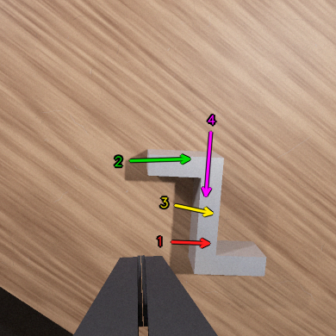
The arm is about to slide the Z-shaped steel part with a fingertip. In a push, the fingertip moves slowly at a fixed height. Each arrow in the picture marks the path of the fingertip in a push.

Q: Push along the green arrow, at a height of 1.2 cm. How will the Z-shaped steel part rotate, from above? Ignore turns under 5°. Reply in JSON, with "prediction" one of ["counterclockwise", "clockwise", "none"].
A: {"prediction": "clockwise"}
